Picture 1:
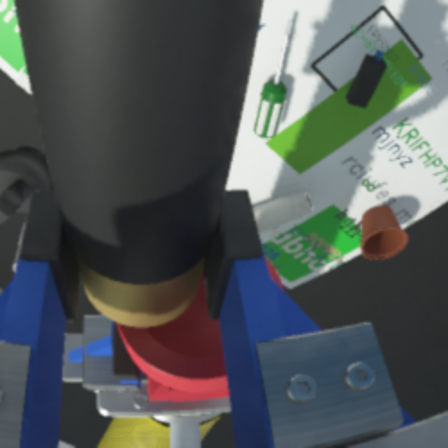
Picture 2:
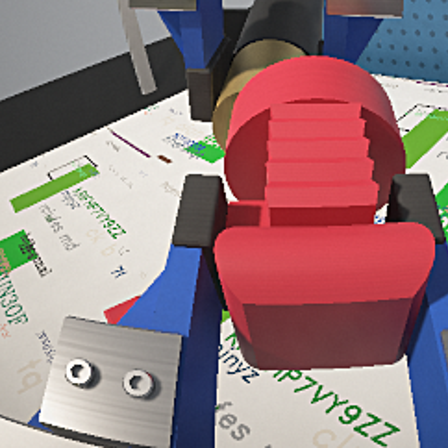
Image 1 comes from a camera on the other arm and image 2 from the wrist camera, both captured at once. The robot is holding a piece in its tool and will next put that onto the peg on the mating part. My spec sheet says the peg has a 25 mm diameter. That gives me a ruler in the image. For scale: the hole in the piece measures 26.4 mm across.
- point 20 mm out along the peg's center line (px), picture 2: (250, 190)
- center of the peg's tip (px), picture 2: (262, 131)
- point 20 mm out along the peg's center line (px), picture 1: (142, 304)
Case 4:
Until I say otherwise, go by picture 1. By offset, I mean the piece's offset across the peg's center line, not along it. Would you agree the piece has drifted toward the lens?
Yes
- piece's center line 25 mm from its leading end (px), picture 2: (317, 206)
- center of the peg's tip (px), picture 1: (141, 273)
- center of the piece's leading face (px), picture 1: (200, 300)
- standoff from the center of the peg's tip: 4 mm
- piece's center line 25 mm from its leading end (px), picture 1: (198, 332)
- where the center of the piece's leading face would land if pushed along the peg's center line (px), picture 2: (313, 115)
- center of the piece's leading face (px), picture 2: (312, 125)
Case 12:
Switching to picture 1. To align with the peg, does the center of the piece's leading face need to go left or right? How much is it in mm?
13 mm left
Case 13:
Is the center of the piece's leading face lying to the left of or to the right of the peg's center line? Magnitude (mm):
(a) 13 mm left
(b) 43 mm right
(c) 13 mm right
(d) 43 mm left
c
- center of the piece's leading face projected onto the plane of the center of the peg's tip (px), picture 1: (202, 294)
